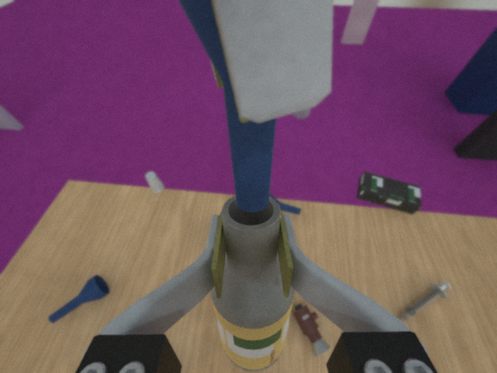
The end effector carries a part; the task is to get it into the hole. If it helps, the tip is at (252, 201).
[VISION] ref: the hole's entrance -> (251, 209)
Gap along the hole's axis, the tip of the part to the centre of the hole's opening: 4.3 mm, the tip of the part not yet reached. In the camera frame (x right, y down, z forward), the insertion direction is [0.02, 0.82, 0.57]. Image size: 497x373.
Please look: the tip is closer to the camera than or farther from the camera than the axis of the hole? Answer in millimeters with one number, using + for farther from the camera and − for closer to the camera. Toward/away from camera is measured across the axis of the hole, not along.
-0.8
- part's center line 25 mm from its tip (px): (251, 135)
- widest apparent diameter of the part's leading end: 32 px
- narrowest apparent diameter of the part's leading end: 20 px
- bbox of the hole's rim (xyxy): [228, 195, 273, 225]
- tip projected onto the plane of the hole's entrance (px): (252, 210)
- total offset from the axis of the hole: 1.0 mm
